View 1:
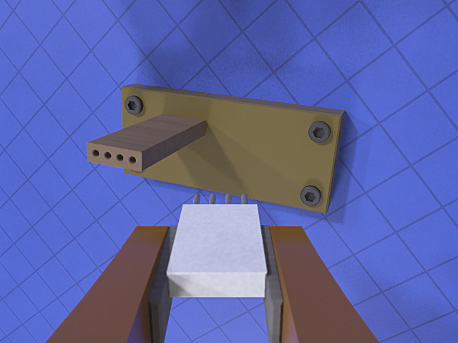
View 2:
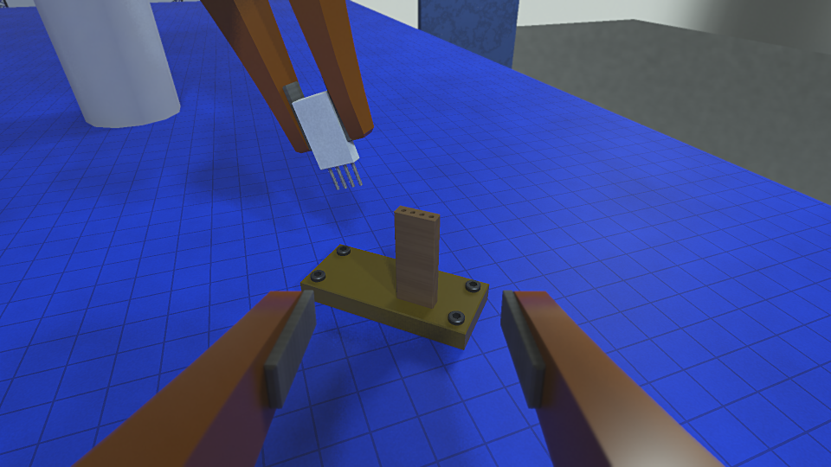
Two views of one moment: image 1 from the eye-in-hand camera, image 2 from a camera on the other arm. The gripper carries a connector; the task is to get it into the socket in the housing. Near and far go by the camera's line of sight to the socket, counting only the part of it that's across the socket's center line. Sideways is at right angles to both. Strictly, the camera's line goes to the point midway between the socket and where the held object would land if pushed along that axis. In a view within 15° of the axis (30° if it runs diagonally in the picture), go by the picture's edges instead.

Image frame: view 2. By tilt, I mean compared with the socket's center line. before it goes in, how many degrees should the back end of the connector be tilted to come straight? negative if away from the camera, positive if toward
+10°

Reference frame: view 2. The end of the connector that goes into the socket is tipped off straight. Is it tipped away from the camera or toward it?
toward

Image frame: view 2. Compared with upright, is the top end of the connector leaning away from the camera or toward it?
away

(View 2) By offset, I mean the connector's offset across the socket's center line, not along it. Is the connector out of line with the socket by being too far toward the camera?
No

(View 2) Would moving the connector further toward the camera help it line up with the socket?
Yes

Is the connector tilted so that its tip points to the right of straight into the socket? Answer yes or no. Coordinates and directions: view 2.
yes

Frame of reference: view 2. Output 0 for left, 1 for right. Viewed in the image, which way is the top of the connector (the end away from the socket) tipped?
0

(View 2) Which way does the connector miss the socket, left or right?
left

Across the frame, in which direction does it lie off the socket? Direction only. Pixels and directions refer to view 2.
left

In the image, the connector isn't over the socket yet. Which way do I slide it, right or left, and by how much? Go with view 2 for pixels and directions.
Right, 23.8 mm
